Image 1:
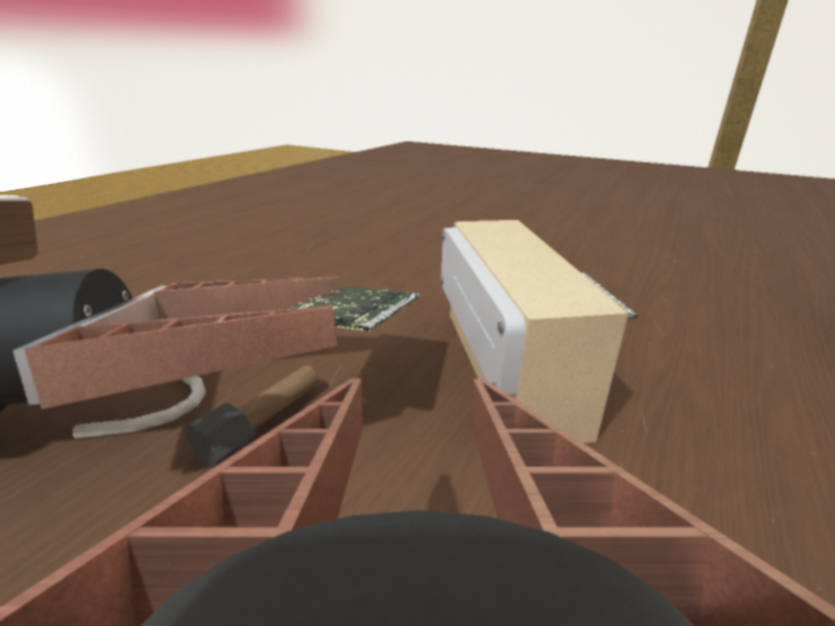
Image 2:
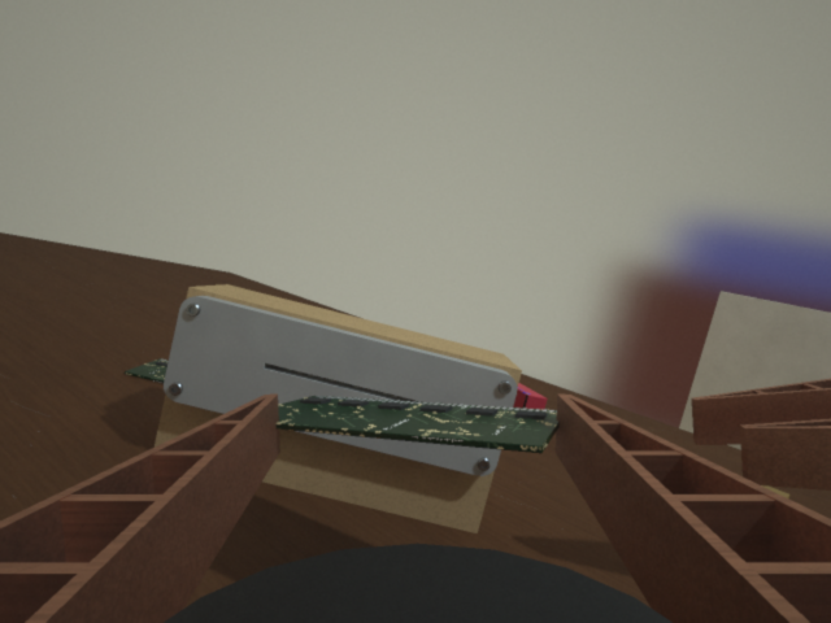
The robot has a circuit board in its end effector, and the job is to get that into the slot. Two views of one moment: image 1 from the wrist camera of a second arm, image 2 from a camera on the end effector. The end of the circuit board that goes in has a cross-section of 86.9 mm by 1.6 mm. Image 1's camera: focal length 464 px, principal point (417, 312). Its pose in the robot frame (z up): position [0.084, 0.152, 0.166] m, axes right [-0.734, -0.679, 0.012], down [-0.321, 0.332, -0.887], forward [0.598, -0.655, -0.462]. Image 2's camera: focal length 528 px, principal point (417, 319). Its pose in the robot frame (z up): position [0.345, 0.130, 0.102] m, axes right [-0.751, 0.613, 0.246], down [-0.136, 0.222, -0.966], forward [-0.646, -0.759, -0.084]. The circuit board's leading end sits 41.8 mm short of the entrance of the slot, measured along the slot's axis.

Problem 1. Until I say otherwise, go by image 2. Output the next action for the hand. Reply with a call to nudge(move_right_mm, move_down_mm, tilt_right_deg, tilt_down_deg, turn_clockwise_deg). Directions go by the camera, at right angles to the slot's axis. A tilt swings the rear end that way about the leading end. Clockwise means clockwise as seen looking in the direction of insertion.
nudge(-22.8, 5.3, 22, 5, 15)
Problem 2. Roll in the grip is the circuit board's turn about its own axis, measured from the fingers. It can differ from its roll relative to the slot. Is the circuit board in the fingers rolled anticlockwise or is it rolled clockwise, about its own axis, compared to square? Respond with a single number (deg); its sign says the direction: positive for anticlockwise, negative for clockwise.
0
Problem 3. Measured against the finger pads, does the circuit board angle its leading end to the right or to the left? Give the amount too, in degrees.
22 deg right
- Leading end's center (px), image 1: (400, 309)
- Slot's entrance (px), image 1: (470, 305)
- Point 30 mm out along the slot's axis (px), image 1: (417, 308)
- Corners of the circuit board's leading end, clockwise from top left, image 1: (372, 326), (420, 294), (419, 297), (371, 330)
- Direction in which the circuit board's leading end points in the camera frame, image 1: [0.97, 0.11, -0.22]
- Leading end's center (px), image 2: (428, 404)
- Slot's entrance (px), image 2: (369, 391)
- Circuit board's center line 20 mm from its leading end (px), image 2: (404, 415)
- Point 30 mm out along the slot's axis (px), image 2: (362, 411)
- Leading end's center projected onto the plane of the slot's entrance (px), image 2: (425, 379)
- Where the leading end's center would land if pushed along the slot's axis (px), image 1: (482, 304)
